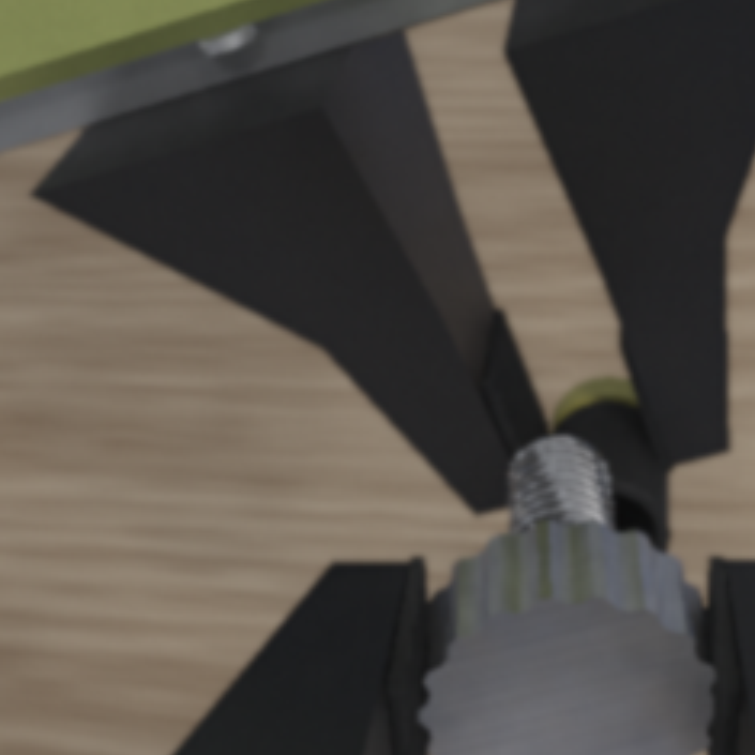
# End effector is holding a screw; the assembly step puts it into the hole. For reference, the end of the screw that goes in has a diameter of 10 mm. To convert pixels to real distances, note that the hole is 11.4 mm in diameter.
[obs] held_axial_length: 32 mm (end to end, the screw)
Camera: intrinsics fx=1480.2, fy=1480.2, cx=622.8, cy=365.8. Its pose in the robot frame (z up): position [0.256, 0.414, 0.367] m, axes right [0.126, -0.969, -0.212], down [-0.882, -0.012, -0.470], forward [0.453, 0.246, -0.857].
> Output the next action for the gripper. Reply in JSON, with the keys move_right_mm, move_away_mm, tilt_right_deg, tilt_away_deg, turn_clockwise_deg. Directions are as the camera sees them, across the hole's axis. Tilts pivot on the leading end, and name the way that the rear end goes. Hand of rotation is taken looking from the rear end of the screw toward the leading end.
{"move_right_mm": 5.1, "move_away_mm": 9.8, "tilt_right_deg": -5, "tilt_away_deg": -3, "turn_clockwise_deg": 0}
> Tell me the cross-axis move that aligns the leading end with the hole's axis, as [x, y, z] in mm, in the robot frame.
[-5.3, -3.2, -9.1]
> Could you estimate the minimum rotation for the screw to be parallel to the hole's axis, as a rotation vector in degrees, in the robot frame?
[-3, 4, -3]
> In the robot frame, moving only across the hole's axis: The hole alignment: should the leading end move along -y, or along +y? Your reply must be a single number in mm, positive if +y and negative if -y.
-3.2
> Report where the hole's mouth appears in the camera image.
(604, 537)
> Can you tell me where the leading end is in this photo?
(558, 475)
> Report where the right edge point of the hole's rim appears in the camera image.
(659, 541)
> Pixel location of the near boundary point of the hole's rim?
(608, 491)
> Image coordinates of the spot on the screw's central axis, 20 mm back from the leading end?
(565, 609)
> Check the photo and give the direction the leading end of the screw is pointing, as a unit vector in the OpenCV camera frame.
[-0.07, -0.52, 0.85]
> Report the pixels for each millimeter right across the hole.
9.6
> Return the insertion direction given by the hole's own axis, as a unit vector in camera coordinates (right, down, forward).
[0.01, -0.47, 0.88]
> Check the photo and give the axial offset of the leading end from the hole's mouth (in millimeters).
4.1
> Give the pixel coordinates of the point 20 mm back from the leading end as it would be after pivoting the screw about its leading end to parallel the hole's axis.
(545, 598)
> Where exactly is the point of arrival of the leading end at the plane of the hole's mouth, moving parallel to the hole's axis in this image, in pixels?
(560, 454)
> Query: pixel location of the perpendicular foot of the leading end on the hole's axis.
(603, 560)
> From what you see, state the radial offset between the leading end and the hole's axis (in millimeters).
11.0
